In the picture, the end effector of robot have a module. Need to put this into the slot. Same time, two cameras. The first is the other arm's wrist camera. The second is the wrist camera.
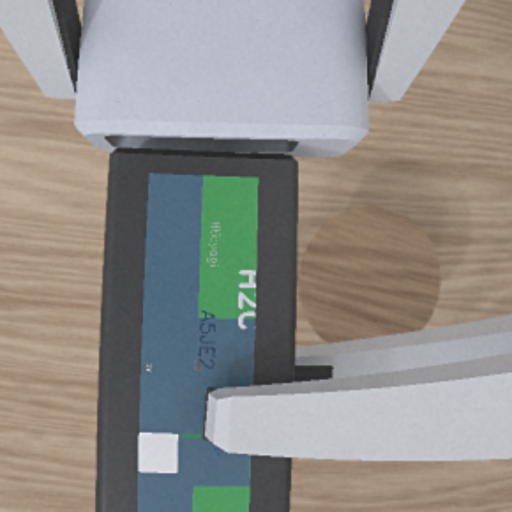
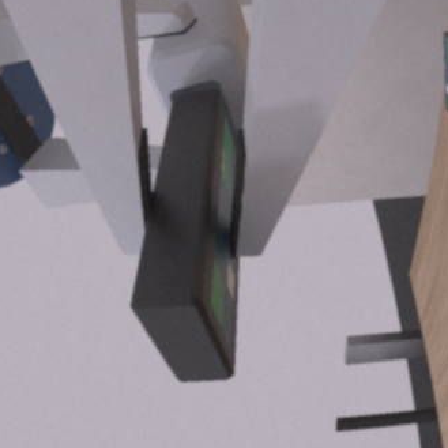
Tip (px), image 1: [203, 157]
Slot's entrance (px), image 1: [201, 144]
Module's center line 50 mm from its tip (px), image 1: [195, 408]
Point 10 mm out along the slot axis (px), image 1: [200, 194]
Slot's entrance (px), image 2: [209, 131]
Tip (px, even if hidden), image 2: [209, 134]
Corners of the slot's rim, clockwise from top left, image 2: [166, 91], [218, 78], [248, 167], [201, 177]
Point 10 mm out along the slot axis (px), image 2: [209, 148]
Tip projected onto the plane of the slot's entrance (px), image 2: [209, 130]
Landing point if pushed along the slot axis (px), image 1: [203, 145]
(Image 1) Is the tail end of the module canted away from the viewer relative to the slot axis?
No
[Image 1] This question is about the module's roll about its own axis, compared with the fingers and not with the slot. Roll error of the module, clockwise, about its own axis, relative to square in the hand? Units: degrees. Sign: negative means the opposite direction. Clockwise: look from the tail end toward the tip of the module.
-16
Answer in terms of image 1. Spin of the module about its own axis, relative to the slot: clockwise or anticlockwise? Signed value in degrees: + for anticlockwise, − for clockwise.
-2
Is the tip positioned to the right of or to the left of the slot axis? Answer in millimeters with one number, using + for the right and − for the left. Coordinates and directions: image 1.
+0.4
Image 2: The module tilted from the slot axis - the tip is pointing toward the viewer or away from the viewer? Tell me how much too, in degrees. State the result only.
Toward, 1°
